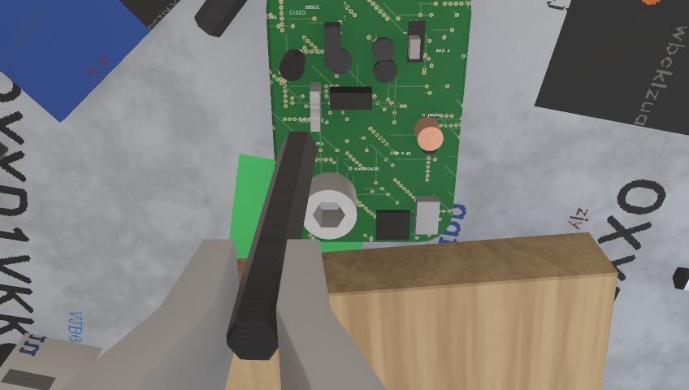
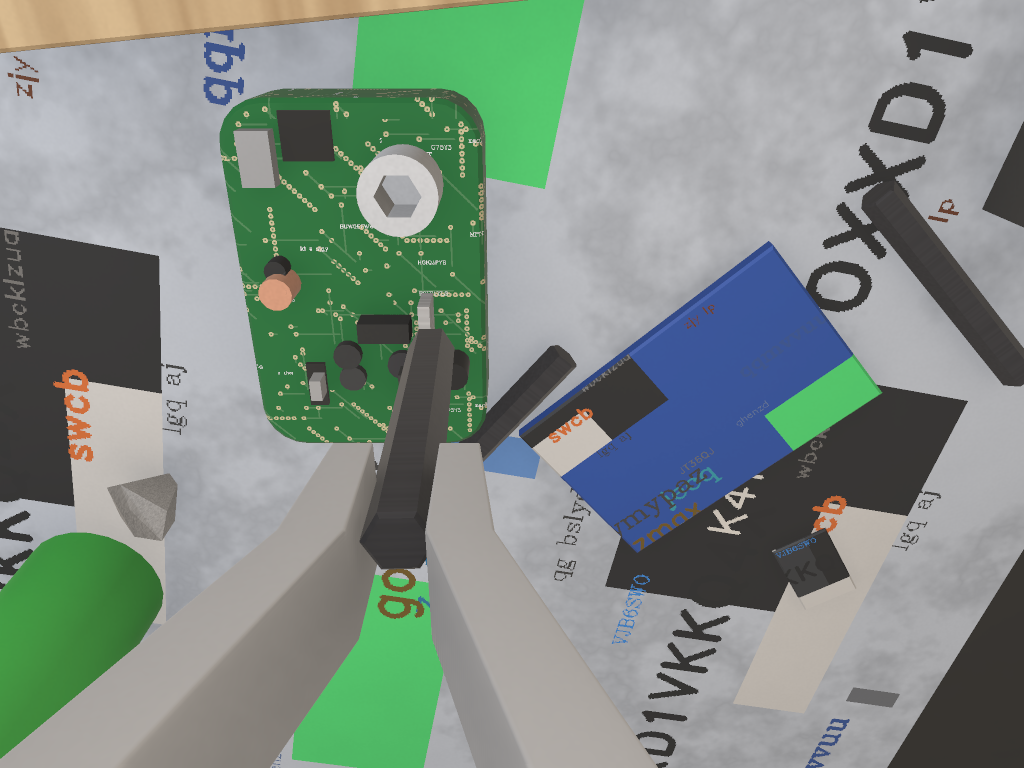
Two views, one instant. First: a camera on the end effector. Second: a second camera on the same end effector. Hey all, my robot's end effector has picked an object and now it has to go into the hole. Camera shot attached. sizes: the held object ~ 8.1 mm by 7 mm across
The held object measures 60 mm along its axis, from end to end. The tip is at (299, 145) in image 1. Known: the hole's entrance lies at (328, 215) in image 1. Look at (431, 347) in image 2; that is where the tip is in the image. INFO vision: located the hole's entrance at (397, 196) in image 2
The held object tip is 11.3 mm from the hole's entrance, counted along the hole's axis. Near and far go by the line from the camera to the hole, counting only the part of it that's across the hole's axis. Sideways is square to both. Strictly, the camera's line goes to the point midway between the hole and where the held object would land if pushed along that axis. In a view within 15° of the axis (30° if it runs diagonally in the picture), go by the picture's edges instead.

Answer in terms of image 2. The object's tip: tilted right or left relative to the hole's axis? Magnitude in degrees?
left, 1°
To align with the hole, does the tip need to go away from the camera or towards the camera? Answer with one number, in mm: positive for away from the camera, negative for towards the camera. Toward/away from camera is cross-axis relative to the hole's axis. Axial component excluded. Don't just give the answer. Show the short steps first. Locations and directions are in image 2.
Image 2: tip at (431, 347), hole at (397, 196)
Image 1: tip at (299, 145), hole at (328, 215)
Let g be the gap along the axis, d the offset away from image 2's camera, and s the offset to the right in image 2
s ≈ 14.5 mm
In image 2 it looks 18.8 mm out along the axis: 0.26 g + 0.95 d - 0.19 s = 18.8
In image 1 it looks -15.1 mm out along the axis: 0.48 g - 0.83 d - 0.29 s = -15.1
Solving: g = 11.2 mm, d = 19.6 mm
So: -19.6
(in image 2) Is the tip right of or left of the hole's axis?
right
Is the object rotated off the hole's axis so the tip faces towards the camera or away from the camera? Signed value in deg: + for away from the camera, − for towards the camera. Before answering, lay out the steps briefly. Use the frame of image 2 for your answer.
Tip at (431, 347)
50 mm back along its center line: (406, 492)
If it were straight, that would be at (390, 519)
The difference has a component of 29.4 px towards the camera
At about 7.08 px/mm, that's 29.4 / 7.08 = 4.2 mm
Its back end leans asin(4.2 / 50) = 5° that way, so its tip points away from the camera
So: +5
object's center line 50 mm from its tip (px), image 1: (263, 294)
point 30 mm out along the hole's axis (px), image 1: (325, 283)
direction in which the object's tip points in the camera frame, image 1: [0.04, -0.51, 0.86]
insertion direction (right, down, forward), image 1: [0.00, -0.45, 0.89]
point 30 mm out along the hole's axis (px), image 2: (368, 245)
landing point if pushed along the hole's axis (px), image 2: (437, 322)
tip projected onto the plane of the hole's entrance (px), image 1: (302, 127)
